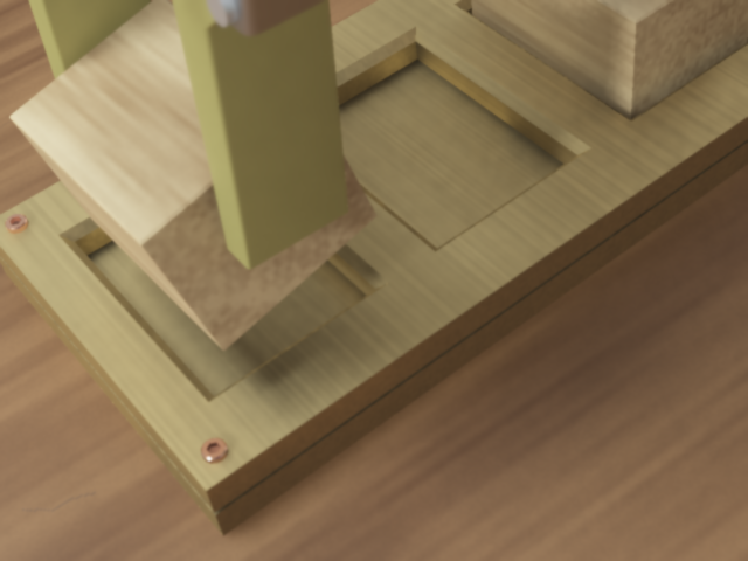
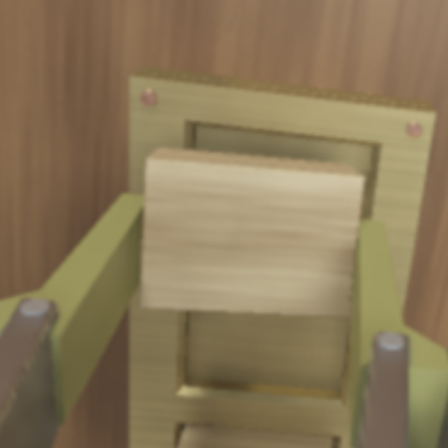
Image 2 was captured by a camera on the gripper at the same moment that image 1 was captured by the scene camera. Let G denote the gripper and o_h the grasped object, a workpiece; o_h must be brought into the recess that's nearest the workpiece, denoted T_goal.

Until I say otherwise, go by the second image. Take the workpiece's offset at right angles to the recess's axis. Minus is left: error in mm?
-6.1 mm

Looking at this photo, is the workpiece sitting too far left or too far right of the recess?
It's sitting too far left.

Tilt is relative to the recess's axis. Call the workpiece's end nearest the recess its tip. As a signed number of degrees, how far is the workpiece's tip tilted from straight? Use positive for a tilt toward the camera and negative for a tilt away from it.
-14°

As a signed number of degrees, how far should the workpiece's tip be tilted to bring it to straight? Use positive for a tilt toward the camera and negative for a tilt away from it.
+14°

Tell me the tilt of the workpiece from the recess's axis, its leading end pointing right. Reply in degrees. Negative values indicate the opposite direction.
-5

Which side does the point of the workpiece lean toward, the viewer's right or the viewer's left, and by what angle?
The viewer's left, 5°

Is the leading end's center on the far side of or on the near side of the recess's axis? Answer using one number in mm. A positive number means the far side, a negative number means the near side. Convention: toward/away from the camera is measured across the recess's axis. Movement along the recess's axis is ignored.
2.6

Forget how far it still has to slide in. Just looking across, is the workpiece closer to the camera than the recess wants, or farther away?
farther away

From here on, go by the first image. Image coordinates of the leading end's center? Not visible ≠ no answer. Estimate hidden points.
(227, 219)

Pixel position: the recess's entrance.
(218, 257)

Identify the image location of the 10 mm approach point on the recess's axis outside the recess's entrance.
(207, 222)

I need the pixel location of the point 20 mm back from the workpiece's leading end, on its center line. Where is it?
(178, 147)

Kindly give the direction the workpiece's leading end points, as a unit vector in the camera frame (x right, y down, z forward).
[0.35, 0.59, 0.73]

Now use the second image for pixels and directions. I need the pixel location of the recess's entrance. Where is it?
(278, 198)

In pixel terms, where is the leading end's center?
(250, 219)

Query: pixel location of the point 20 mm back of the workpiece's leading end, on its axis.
(252, 233)

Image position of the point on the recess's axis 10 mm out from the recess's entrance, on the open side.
(275, 210)

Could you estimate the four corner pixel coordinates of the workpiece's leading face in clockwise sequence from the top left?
(161, 149), (344, 165), (333, 284), (154, 274)

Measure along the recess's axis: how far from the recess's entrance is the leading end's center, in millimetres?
14.8 mm

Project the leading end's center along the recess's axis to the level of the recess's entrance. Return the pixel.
(256, 200)

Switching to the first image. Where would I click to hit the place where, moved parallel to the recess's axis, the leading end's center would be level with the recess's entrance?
(242, 272)
